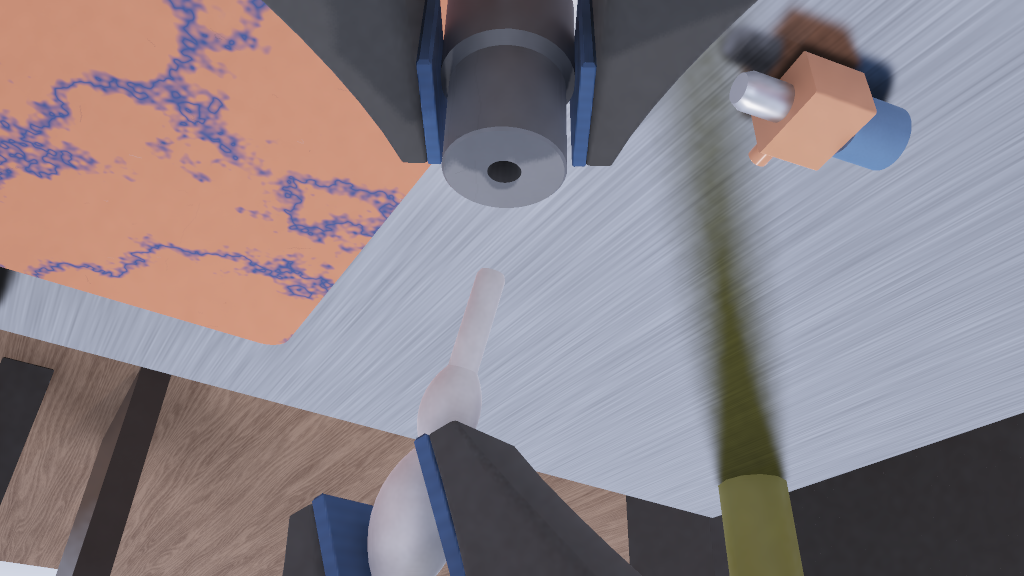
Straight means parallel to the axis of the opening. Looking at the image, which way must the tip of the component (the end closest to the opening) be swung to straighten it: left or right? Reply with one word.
left
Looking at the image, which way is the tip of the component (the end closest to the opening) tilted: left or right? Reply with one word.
right
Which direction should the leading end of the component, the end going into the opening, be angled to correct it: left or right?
left
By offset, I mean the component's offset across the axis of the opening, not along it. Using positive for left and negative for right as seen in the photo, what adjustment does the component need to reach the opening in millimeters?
-1.1 mm
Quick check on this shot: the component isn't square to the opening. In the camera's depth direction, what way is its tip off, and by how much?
Toward the camera, 15°
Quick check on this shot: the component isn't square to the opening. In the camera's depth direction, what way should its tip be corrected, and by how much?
Away from the camera, 15°
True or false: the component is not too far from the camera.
False
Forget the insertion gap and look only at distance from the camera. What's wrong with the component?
Too far from the camera.
